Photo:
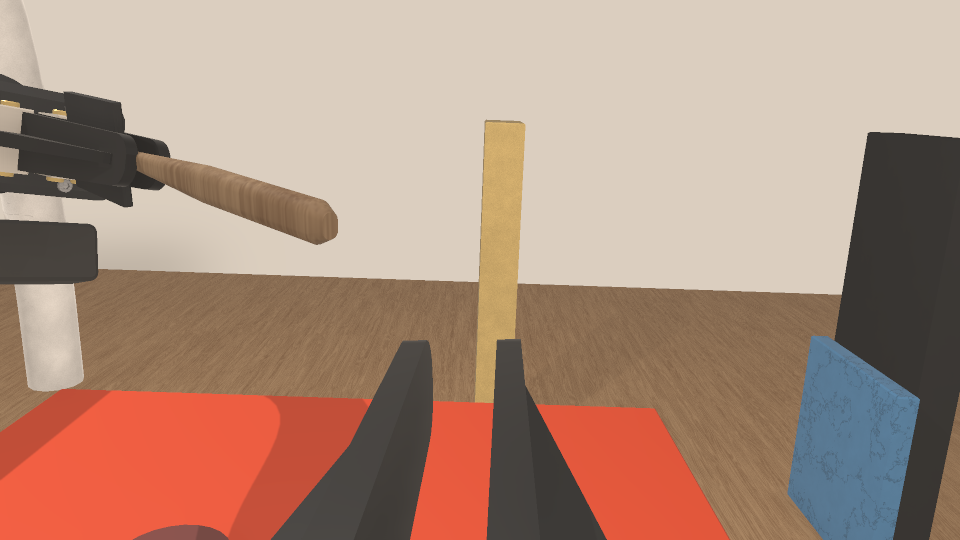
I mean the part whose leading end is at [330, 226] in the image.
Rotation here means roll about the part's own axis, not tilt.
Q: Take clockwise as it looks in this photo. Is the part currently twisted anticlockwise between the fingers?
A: Yes
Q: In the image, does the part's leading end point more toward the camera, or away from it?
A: Toward
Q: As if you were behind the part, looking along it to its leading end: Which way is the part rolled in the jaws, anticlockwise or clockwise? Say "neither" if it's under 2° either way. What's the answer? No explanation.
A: Clockwise
